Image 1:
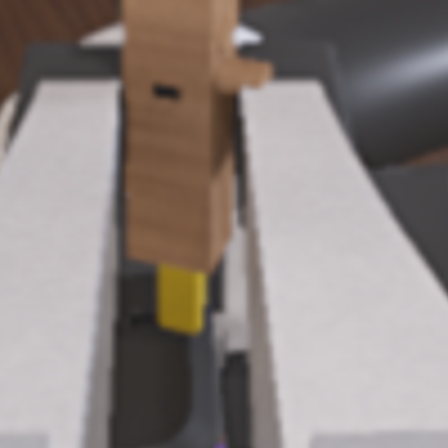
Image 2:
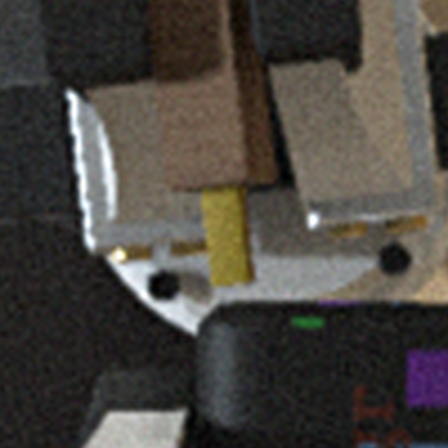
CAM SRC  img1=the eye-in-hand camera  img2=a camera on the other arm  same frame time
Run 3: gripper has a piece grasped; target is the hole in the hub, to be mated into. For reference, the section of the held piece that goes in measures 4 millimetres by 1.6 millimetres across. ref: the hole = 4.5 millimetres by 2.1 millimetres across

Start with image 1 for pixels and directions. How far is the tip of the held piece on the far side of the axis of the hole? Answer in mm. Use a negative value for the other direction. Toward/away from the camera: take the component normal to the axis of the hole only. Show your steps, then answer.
Image 1: tip at [181, 324], hole at [151, 317]
Image 2: tip at [234, 285], hole at [265, 301]
Let g be the gap along the axis, d the offset away from image 1's camera, and s the offset to the right in image 1
s ≈ 2.8 mm
In image 1 it looks -1.2 mm out along the axis: 0.79 g + 0.61 d - 0.01 s = -1.2
In image 2 it looks 1.5 mm out along the axis: 1.0 g = 1.5
Solving: g = 1.5 mm, d = -3.9 mm
Final answer: -3.9
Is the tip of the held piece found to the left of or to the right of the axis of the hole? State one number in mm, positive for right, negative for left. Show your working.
Tip at [181, 324], hole at [151, 317]
Gap along the axis ≈ 1.5 mm
Pushed straight in, it lands at [182, 337]
Its miss has a component of 28.4 px right
Scale that way ≈ 10.32 px/mm
Offset = 28.4 / 10.32 = 2.8 mm
Final answer: 2.8
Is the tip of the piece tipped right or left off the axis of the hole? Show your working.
Tip at [181, 324]
30 mm back along its center line: [180, 46]
If it were straight, that would be at [140, 48]
The difference has a component of 39.8 px right
At about 11.58 px/mm, that's 39.8 / 11.58 = 3.4 mm
Its back end leans asin(3.4 / 30) = 7° that way, so its tip points left
Final answer: left
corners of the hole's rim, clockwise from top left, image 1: [128, 312], [173, 308], [173, 321], [127, 326]
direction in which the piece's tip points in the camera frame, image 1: [0.00, 0.90, 0.45]
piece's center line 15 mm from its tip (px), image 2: [214, 121]
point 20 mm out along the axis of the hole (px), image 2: [265, 75]
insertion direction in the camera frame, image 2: [0.00, 1.00, 0.05]
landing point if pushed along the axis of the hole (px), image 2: [234, 301]
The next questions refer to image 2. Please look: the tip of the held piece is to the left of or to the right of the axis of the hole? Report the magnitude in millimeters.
left, 2.9 mm
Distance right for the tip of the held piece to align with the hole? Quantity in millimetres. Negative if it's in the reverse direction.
2.9
